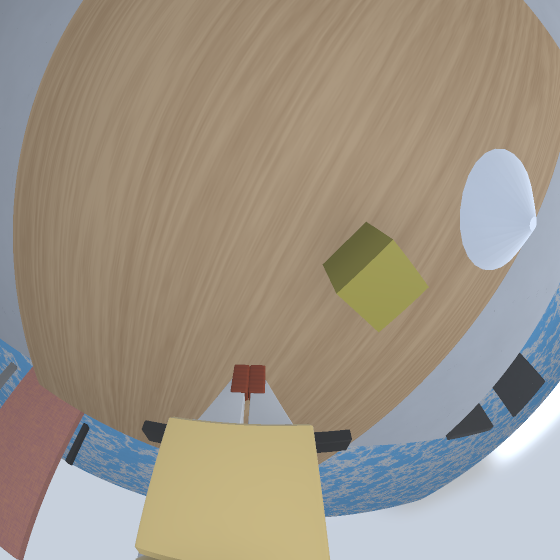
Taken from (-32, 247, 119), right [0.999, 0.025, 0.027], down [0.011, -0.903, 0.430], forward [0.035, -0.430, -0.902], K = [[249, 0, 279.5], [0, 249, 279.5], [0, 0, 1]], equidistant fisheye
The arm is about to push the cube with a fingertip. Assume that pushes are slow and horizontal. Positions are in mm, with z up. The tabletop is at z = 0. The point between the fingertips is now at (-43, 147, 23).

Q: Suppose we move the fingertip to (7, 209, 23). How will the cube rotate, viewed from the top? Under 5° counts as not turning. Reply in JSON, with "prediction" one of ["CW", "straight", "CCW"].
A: {"prediction": "CW"}
